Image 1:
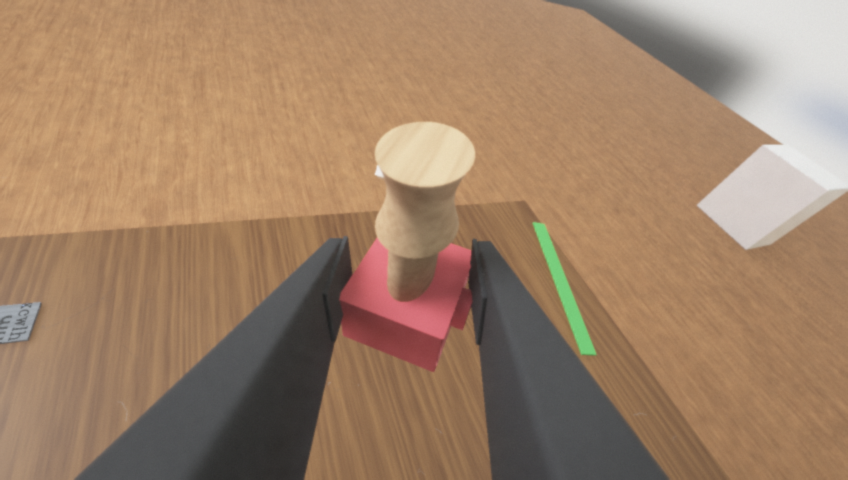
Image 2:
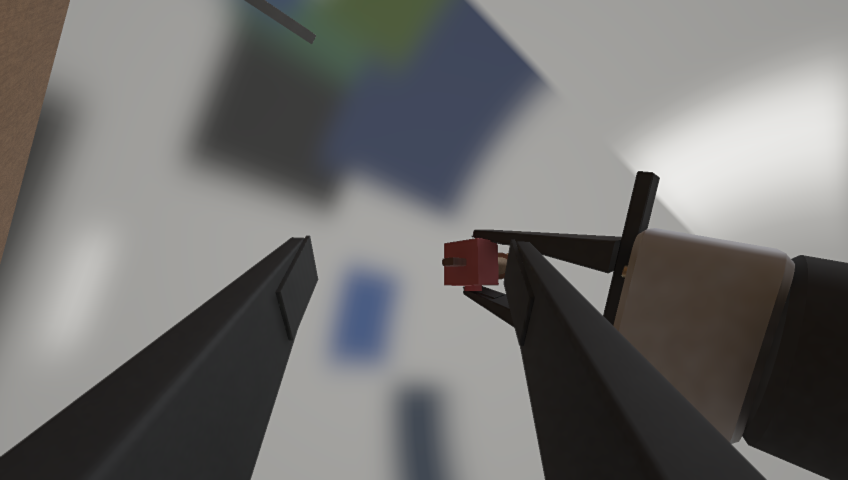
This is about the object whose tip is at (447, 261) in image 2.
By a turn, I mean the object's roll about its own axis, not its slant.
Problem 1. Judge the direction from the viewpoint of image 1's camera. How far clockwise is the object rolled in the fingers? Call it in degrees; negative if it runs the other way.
+19

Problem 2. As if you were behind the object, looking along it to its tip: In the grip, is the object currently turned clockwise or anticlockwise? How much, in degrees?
19° clockwise
